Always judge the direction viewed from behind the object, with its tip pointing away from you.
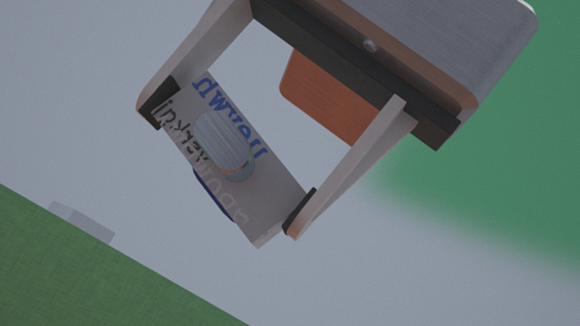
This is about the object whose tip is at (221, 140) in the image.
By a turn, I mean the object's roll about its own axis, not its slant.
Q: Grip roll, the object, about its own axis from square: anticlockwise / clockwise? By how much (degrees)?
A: 13° anticlockwise
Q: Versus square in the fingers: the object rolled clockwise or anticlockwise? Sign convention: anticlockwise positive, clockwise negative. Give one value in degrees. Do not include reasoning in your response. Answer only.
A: 13
